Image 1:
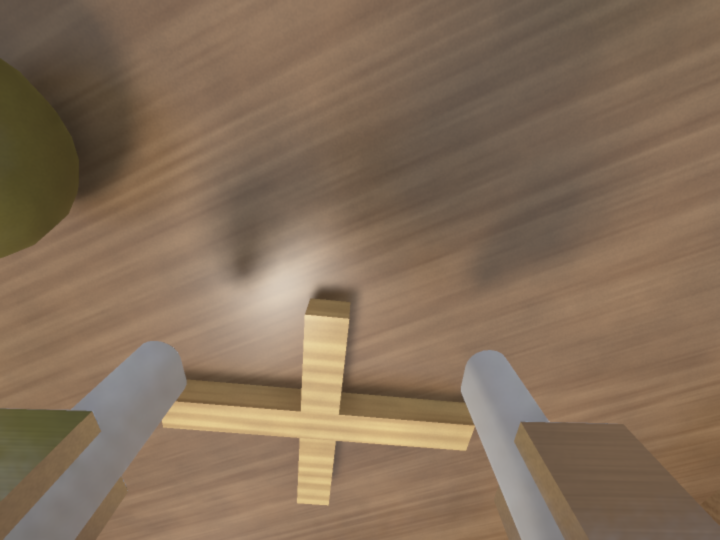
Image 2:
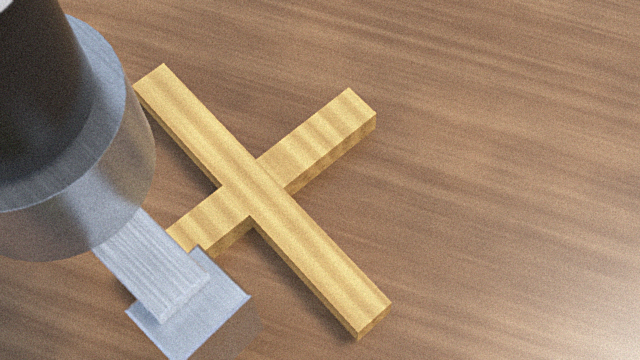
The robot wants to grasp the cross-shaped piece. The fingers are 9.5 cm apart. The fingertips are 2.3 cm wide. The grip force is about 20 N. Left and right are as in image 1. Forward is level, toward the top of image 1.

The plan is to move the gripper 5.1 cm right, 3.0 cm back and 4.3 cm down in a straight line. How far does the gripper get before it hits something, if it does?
About 4.9 cm
